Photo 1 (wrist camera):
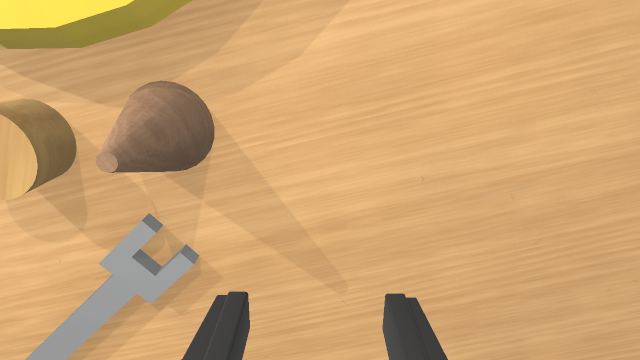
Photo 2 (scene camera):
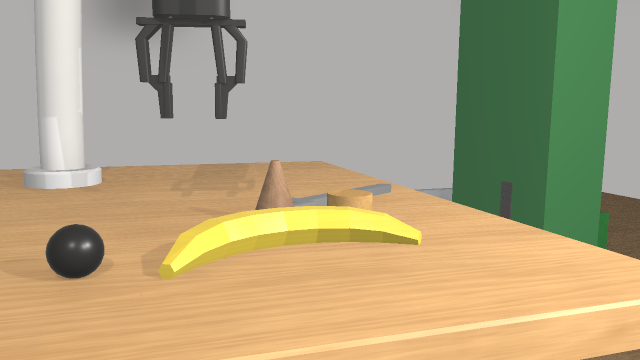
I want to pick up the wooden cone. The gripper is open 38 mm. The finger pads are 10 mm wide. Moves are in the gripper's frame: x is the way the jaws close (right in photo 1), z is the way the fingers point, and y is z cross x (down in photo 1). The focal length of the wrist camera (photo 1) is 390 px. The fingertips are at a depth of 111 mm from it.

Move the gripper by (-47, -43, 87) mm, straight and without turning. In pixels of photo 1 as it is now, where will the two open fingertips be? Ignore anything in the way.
(174, 107) and (257, 108)

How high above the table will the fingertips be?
4 mm

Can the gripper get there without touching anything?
No.
